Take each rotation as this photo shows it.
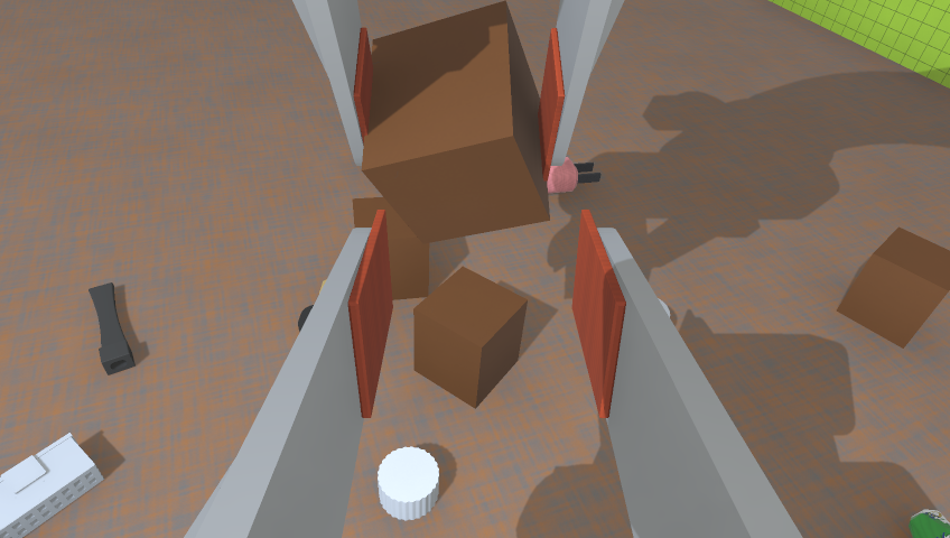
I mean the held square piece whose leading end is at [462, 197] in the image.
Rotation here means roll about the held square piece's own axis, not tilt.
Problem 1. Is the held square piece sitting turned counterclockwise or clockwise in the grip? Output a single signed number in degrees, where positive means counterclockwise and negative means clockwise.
20
